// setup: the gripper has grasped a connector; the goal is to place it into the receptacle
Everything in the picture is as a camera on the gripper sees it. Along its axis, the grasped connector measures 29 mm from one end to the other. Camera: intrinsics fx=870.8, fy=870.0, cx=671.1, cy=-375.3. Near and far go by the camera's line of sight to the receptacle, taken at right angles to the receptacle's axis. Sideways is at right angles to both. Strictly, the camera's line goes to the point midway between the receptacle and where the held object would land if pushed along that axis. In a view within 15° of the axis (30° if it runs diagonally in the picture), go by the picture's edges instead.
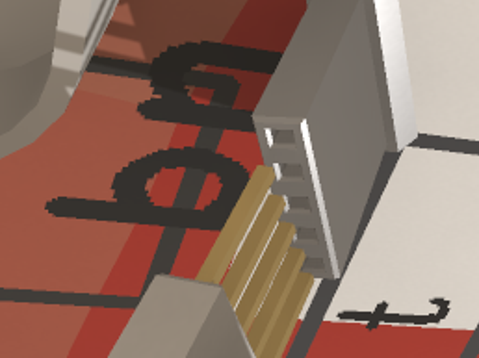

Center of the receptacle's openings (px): x=296, y=205
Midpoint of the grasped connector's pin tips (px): x=287, y=226
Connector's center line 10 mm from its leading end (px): x=231, y=341
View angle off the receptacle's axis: 60.5°
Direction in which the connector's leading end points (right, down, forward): [0.15, -0.48, 0.86]
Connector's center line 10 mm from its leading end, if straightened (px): x=240, y=338
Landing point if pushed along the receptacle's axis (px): x=293, y=213

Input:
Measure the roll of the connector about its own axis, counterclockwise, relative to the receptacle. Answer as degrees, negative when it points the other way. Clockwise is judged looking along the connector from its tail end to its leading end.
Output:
0.0

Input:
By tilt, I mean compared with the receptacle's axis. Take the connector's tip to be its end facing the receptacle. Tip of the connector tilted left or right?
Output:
Right

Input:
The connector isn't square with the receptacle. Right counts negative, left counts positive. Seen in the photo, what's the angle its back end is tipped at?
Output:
3.8°

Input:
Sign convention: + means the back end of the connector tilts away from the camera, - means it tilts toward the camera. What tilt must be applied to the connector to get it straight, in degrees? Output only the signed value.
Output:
-7.4

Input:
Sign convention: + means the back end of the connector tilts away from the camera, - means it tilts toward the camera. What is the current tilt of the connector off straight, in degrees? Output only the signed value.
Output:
+7.4

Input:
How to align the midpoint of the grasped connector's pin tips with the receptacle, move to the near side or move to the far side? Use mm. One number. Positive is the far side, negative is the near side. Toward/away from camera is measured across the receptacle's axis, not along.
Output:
-2

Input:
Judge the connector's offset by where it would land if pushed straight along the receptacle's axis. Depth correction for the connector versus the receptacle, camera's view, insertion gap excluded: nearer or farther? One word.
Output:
nearer
